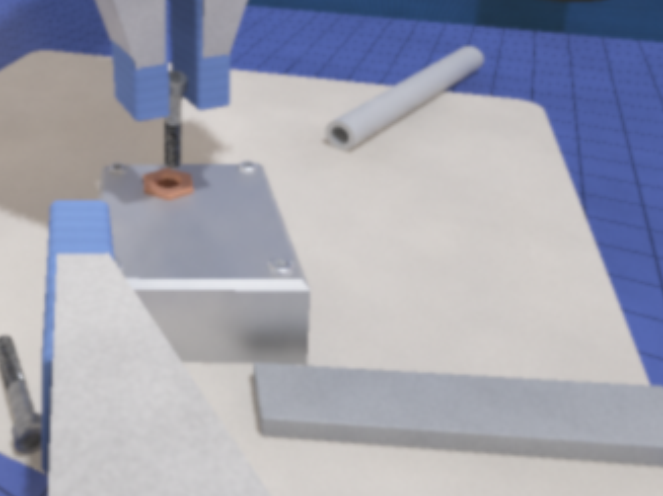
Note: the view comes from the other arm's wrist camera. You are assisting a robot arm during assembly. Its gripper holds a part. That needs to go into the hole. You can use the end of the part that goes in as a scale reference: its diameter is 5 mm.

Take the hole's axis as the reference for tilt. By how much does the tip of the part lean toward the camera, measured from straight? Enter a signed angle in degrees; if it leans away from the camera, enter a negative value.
-11.2°
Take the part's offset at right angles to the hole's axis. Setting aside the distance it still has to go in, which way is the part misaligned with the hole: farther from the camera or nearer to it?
Nearer
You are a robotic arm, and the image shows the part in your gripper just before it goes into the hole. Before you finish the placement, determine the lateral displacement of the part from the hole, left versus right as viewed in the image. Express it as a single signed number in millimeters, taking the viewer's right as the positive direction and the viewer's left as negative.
+1.6 mm
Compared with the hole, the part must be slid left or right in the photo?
Left
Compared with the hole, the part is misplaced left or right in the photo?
Right
